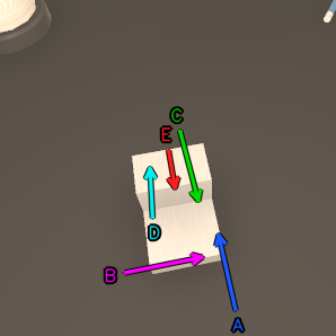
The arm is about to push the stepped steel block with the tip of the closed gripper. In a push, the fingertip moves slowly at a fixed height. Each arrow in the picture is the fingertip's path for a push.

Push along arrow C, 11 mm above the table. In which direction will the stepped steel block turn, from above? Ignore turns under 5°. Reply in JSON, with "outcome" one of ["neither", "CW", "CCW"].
{"outcome": "CW"}
